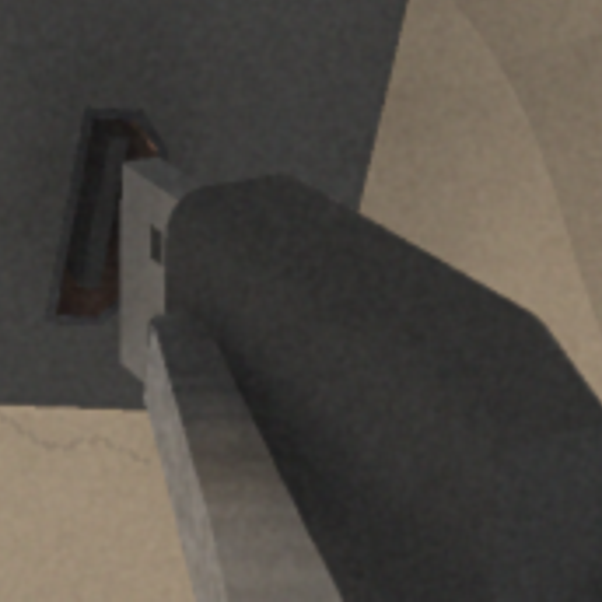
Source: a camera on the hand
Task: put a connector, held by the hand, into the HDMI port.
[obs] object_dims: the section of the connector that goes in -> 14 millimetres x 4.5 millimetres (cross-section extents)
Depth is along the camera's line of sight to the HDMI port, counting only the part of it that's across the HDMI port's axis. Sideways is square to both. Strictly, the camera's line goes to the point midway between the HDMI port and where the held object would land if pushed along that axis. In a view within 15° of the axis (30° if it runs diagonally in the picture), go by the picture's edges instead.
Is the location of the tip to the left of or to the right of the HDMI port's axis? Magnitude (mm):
0.5 mm right

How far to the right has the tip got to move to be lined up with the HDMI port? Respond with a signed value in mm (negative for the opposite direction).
-0.5

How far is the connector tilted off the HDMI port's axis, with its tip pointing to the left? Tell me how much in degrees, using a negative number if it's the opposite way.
9.8

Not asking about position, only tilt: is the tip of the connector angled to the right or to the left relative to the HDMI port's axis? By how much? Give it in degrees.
9.8 degrees left

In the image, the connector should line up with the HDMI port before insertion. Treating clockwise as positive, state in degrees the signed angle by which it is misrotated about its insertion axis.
-8.6°

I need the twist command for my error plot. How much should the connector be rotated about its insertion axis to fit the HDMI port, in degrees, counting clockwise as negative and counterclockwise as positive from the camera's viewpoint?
-8.6°

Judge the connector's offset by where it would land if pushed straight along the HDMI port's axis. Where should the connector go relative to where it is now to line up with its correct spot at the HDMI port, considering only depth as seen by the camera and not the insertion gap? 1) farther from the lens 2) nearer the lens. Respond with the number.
2
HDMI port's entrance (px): x=109, y=219
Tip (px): x=149, y=256
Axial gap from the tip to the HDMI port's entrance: 2.6 mm
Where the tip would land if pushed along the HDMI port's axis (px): x=133, y=237
